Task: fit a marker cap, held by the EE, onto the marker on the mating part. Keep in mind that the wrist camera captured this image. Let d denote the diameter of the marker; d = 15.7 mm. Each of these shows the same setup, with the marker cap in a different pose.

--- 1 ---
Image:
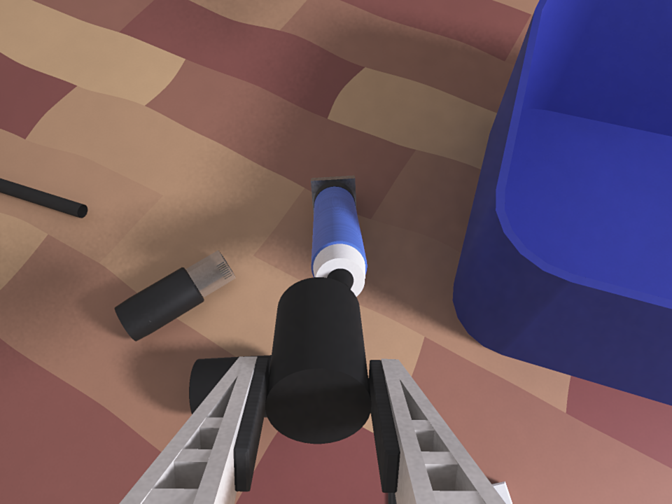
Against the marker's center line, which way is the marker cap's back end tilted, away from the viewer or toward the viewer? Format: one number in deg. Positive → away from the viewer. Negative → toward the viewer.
6.5

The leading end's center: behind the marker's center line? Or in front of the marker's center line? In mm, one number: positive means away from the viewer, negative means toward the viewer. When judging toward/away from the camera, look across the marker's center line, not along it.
-0.2

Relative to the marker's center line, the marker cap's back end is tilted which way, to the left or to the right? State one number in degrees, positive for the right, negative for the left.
0.1
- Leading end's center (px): (318, 311)
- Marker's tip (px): (340, 290)
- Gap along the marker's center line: 11.4 mm

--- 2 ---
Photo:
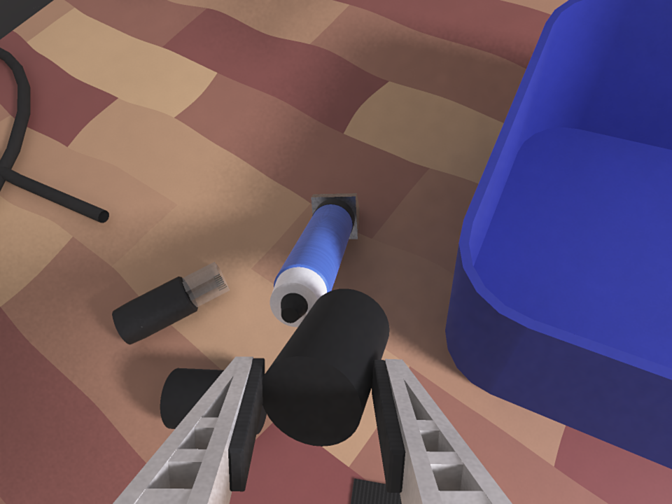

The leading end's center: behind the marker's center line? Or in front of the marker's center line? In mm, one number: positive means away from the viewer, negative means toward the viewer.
-6.2

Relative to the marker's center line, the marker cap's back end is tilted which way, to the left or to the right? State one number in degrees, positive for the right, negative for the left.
-7.5
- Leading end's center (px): (349, 325)
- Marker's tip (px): (289, 315)
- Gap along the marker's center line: 4.8 mm

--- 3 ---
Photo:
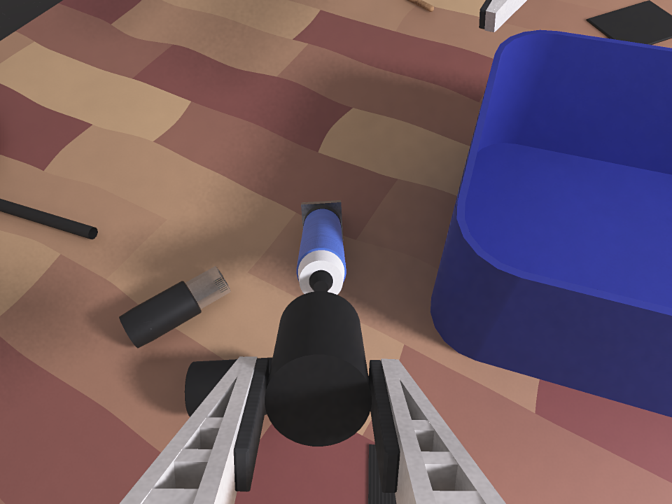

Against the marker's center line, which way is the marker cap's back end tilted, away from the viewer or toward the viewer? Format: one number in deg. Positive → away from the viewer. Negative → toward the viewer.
0.0

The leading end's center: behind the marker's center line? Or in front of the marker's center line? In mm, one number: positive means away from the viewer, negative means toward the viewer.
0.0

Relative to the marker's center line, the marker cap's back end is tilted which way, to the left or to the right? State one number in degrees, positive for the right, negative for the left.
0.0
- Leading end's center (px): (320, 328)
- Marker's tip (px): (320, 288)
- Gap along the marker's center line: 27.8 mm

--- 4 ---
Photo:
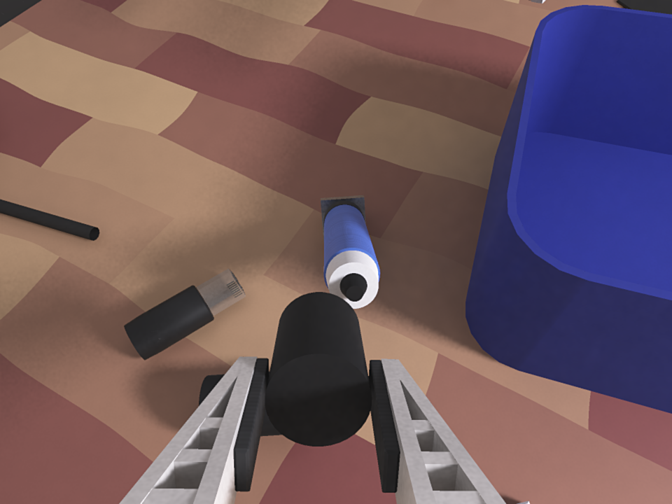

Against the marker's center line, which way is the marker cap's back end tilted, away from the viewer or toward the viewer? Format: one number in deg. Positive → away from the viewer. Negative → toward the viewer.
-0.8

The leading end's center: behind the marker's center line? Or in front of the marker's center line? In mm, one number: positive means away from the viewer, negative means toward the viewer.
5.3

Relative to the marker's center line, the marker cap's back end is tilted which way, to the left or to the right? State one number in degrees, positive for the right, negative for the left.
0.6
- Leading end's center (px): (319, 329)
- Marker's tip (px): (354, 293)
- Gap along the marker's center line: 9.5 mm

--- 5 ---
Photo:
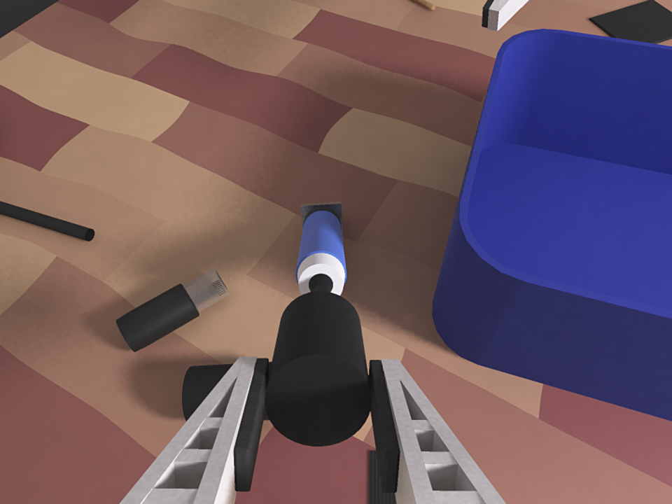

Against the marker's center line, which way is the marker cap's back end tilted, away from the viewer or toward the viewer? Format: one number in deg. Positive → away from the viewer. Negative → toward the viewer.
0.1

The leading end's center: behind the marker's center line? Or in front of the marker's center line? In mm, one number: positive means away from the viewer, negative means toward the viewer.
0.0

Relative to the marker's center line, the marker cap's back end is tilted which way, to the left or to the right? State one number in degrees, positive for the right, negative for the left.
-0.2
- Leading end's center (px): (320, 328)
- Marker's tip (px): (320, 291)
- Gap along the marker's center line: 24.5 mm

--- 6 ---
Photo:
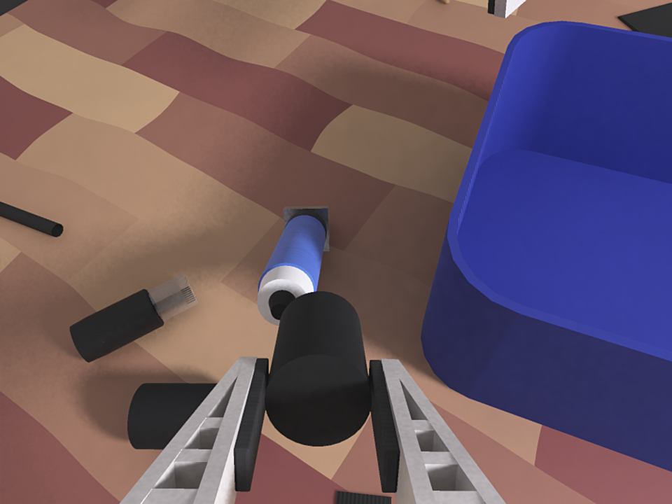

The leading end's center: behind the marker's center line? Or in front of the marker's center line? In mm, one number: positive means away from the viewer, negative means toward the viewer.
0.5

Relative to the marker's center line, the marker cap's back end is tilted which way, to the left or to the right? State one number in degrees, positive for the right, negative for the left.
2.7
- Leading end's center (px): (320, 328)
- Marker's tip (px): (279, 312)
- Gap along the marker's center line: 3.3 mm

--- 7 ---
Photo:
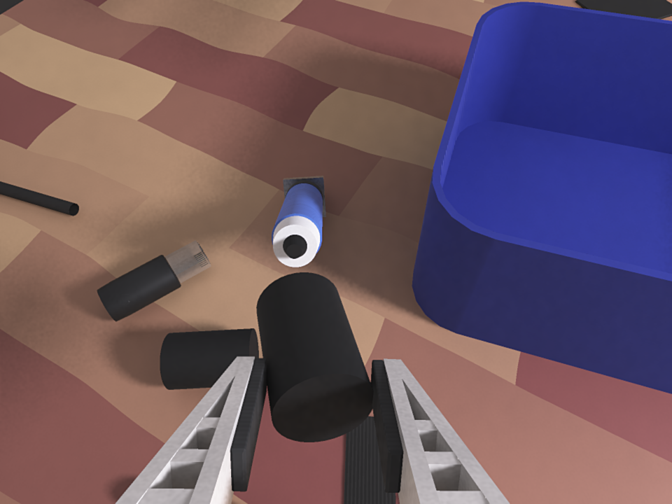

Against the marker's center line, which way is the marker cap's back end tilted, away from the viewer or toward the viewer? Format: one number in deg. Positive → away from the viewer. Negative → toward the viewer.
15.7

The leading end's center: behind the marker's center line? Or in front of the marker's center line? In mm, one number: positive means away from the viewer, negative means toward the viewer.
3.6

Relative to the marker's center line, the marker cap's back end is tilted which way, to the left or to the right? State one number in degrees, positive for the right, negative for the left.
14.7
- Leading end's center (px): (298, 304)
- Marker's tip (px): (294, 251)
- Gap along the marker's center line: 31.0 mm

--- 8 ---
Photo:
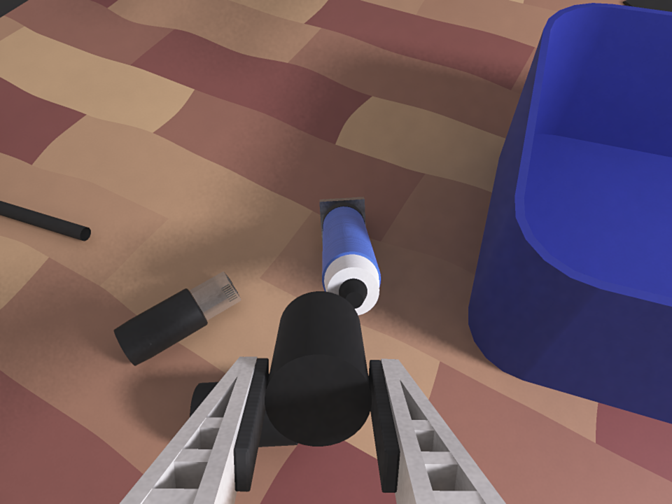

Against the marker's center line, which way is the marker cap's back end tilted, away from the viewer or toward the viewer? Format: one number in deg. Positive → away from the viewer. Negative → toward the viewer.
0.0

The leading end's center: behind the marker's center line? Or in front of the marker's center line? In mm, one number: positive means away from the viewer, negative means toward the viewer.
6.0

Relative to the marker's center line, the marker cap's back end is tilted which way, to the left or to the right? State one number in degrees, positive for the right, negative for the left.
0.0
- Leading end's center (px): (320, 328)
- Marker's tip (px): (354, 300)
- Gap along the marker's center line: 2.9 mm
